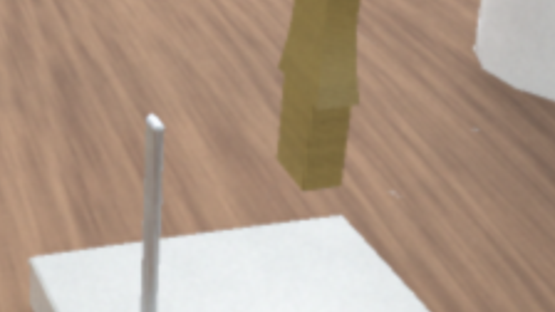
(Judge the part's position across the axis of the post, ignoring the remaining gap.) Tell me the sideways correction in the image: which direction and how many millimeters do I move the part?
Left, 25.6 mm
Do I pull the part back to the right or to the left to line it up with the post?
left
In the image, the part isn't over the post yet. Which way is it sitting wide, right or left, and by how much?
Right, 25.6 mm
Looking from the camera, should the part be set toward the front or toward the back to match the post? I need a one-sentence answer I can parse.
It should be set toward the back.
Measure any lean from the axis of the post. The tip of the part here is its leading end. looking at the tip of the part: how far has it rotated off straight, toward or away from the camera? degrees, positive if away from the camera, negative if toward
+4°
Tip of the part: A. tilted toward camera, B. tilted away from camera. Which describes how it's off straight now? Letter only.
B
